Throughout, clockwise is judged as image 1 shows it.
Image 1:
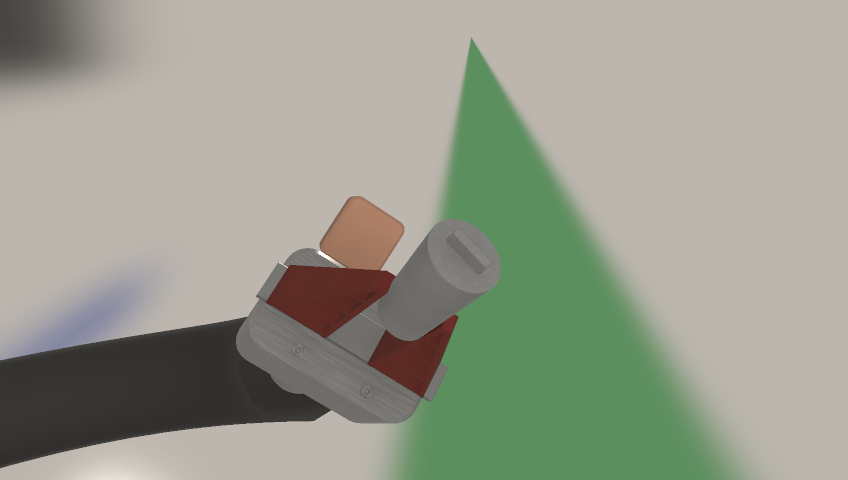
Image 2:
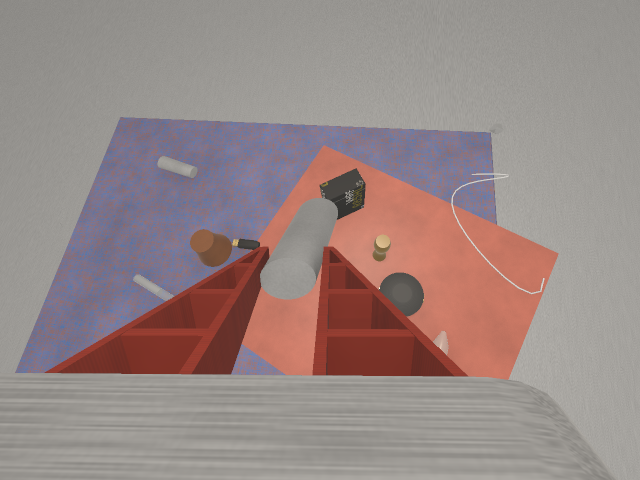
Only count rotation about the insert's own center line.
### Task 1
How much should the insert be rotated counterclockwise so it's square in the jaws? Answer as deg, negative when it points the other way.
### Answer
18

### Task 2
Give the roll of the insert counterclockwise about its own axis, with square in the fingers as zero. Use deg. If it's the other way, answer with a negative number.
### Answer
-18
